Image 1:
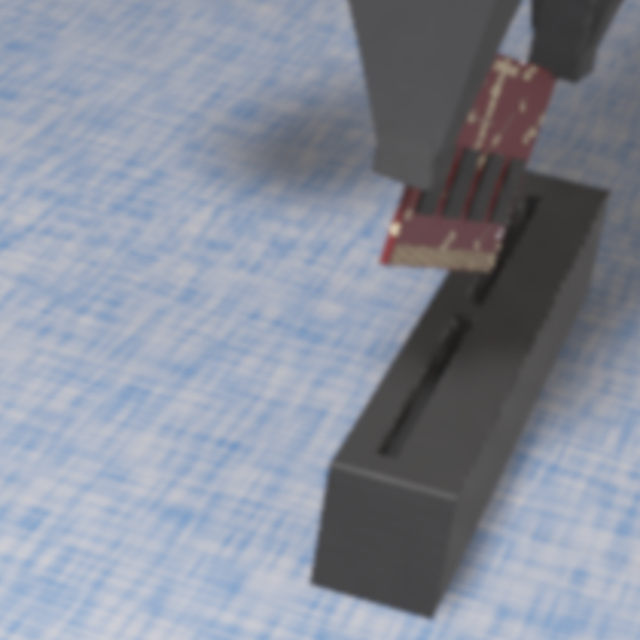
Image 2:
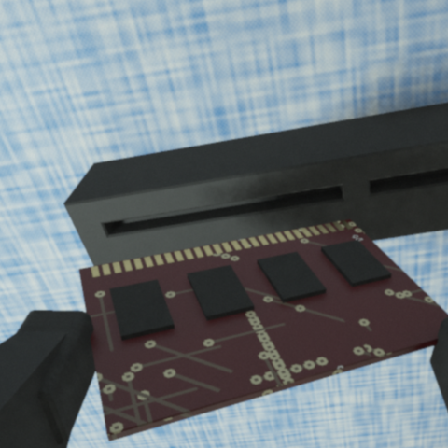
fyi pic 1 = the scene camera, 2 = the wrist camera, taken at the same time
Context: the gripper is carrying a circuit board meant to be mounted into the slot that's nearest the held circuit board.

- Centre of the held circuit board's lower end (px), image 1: (437, 268)

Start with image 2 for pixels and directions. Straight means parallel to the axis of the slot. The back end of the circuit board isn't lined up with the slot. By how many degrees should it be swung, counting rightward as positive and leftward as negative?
-22°

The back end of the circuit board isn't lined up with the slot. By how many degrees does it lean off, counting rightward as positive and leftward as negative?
+22°
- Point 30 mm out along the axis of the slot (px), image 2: (208, 280)
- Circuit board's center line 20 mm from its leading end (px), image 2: (260, 299)
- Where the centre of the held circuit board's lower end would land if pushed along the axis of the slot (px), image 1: (418, 369)
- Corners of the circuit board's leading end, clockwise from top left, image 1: (379, 263), (481, 269), (488, 272), (387, 266)

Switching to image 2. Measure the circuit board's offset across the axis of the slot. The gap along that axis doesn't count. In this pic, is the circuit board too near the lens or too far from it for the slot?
Too near

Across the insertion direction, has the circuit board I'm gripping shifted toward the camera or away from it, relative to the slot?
It has shifted toward the camera.

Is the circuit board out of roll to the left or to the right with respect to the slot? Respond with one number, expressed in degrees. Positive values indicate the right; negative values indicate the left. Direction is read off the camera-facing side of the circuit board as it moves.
11

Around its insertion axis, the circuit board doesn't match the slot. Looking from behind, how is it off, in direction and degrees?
Clockwise by 11°
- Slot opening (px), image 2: (221, 211)
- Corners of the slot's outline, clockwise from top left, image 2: (102, 224), (341, 185), (343, 199), (108, 236)
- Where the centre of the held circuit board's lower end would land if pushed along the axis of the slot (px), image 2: (233, 198)
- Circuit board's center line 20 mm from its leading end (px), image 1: (472, 166)

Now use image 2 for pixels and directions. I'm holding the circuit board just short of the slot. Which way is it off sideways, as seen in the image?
Right.

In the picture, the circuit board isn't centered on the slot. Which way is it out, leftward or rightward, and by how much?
Rightward, 2.4 mm
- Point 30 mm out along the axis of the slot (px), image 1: (454, 240)
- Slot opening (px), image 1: (428, 381)
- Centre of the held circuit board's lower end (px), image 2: (226, 244)

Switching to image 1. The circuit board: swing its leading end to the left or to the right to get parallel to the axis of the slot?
Right

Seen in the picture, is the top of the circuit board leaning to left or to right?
right

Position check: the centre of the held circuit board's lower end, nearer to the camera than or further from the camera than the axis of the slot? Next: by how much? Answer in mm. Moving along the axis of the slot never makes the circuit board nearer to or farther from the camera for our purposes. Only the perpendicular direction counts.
4.1 mm further

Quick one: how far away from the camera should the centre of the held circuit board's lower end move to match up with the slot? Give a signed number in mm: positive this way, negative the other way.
-4.1
